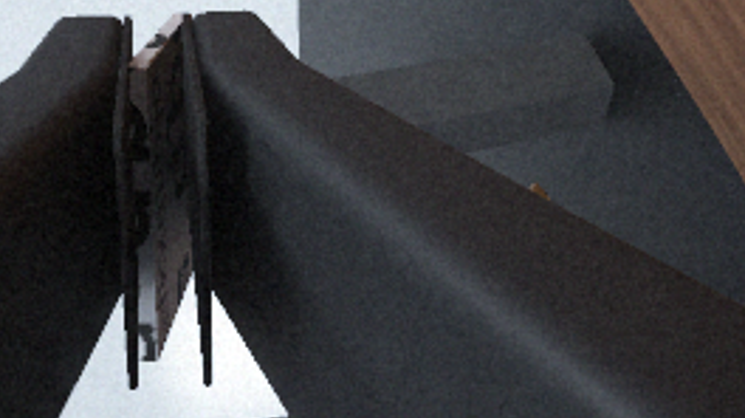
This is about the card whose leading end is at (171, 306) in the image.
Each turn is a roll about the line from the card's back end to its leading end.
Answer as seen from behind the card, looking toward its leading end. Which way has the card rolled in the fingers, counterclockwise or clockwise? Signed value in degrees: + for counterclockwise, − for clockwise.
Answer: -13
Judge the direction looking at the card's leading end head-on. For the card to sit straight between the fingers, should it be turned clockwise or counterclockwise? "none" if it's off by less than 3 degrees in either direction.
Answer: clockwise
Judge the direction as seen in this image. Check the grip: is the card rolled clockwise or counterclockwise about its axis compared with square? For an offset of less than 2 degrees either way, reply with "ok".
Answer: clockwise
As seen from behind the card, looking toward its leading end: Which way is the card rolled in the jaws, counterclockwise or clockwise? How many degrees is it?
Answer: 13 degrees clockwise
